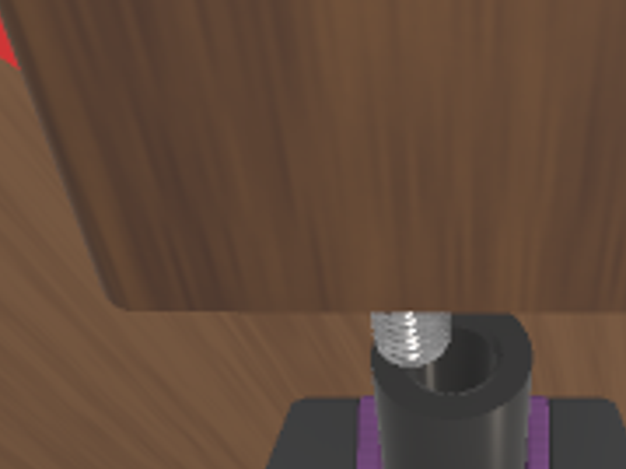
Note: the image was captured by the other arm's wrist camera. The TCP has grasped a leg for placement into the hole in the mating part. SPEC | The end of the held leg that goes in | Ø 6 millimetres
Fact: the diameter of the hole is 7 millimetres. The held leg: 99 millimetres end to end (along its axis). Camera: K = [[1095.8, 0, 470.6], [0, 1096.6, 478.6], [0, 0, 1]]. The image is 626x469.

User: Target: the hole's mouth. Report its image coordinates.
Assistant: (451, 354)

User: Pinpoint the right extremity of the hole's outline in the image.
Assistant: (494, 352)

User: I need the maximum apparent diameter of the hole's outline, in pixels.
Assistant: 86

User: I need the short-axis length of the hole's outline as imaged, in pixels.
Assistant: 66

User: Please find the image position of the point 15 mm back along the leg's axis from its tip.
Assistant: (402, 195)

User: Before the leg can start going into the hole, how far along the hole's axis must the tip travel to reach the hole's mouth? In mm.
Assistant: 4 mm

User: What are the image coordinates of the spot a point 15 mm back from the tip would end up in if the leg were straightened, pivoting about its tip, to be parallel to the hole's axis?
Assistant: (402, 187)

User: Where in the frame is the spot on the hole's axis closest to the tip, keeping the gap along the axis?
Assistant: (451, 322)

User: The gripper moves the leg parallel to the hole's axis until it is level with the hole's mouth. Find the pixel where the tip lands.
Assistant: (414, 369)

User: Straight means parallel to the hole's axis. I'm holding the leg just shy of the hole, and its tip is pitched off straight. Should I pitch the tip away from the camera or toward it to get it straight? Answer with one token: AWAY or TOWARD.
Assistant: TOWARD

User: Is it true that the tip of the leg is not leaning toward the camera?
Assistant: Yes

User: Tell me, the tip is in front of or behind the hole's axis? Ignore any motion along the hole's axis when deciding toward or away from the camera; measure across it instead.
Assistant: In front
